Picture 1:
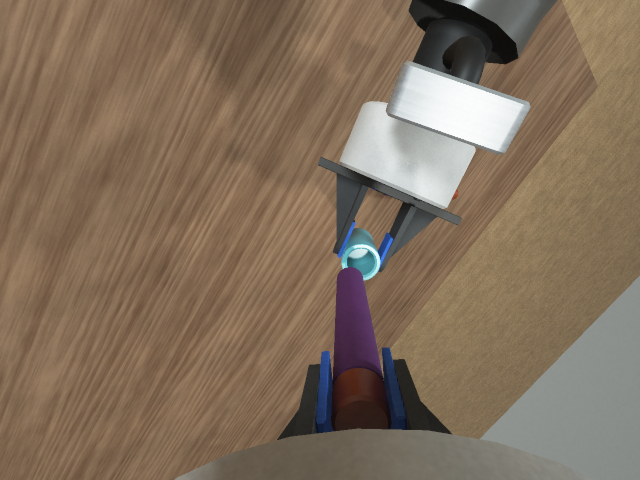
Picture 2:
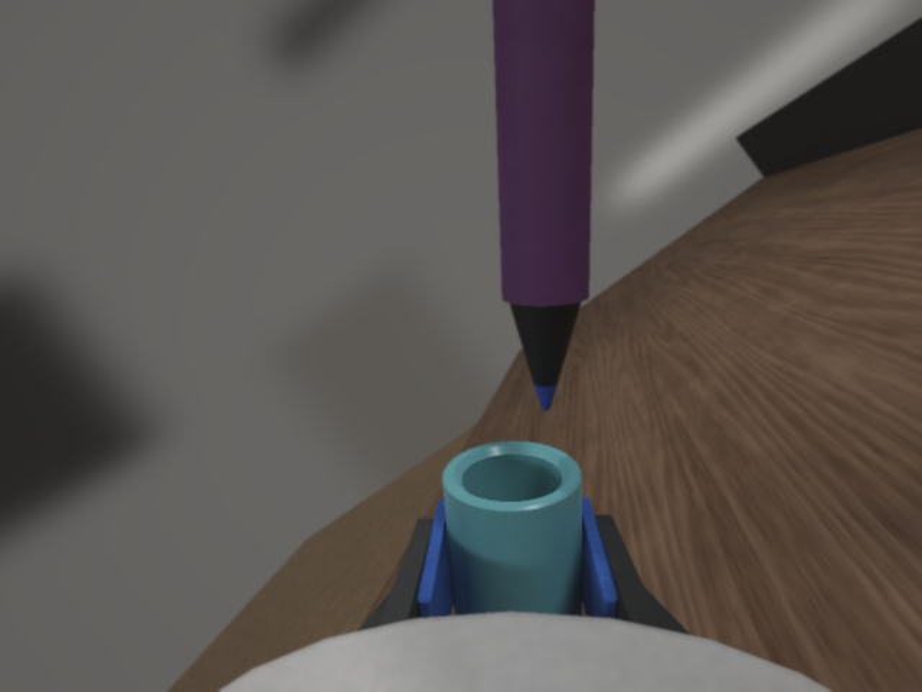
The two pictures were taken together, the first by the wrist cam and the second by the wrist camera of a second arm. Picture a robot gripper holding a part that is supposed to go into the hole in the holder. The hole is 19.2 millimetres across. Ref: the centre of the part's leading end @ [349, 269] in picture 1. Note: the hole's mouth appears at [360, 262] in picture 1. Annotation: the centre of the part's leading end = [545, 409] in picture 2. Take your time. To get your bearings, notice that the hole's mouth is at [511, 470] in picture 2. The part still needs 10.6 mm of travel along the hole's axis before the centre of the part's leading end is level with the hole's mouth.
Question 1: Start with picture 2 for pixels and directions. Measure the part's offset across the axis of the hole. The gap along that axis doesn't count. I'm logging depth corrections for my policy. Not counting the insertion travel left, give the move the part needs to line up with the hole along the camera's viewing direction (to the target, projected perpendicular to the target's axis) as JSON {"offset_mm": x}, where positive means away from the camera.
{"offset_mm": -4.2}
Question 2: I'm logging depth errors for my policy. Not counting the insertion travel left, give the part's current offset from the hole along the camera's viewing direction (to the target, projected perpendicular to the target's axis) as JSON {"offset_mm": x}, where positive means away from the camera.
{"offset_mm": 4.2}
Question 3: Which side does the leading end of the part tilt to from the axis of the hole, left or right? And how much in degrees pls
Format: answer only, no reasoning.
Left, 1 degree
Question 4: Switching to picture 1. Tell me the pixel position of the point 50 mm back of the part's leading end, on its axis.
[351, 297]
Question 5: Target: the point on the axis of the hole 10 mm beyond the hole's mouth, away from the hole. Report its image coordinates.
[361, 267]
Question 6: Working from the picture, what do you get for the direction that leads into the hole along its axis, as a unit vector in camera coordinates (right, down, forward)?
[0.04, -0.24, 0.97]
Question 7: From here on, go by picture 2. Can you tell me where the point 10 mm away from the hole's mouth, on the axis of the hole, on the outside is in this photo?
[508, 421]
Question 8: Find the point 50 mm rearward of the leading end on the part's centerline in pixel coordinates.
[543, 128]
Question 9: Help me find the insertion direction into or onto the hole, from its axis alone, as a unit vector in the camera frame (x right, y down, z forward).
[0.06, 0.97, 0.24]
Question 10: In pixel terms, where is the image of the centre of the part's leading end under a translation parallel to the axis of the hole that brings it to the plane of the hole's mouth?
[547, 459]
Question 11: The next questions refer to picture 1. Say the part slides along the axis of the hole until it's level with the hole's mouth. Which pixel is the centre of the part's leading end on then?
[348, 263]
